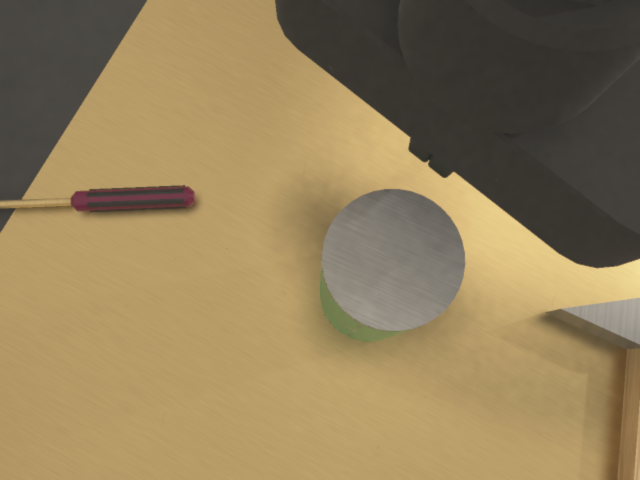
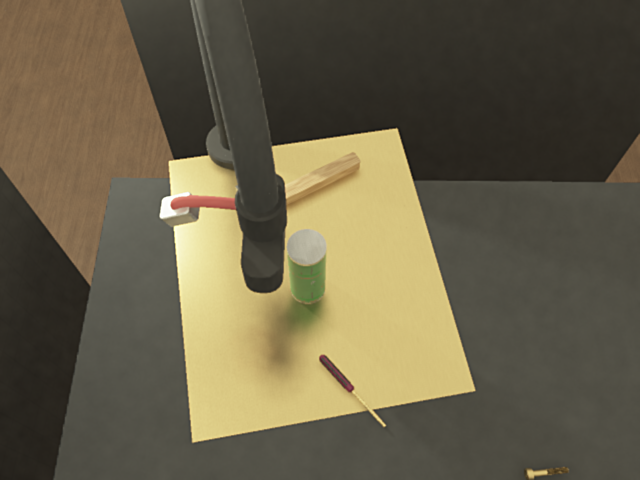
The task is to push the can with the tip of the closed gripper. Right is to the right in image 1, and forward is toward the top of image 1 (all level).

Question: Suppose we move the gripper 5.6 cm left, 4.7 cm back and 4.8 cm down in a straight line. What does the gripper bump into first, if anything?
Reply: The can
